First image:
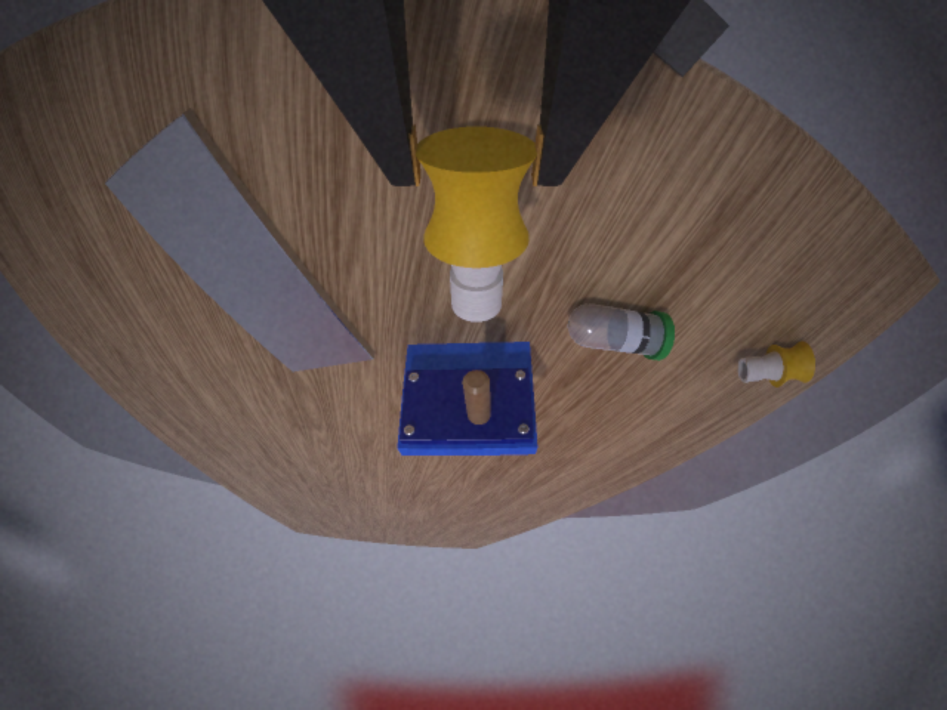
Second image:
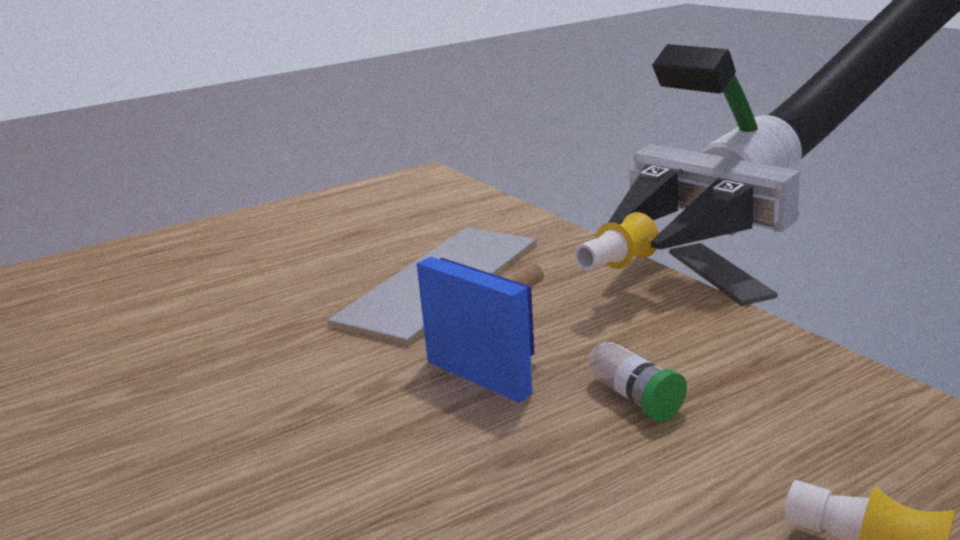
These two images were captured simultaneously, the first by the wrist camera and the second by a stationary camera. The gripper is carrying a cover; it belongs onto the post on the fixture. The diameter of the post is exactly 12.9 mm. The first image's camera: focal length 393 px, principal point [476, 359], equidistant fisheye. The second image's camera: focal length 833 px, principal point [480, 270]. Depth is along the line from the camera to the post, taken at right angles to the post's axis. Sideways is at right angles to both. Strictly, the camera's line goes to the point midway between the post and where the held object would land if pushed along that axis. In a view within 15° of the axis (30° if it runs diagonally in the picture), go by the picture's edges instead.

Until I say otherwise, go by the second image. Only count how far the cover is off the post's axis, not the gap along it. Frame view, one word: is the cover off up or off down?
down
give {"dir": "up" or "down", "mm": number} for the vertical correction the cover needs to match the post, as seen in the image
{"dir": "up", "mm": 6.6}
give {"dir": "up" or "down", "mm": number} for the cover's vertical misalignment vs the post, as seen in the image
{"dir": "down", "mm": 6.6}
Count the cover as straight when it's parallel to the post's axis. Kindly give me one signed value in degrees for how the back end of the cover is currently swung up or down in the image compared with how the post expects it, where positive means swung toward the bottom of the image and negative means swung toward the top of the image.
+5°
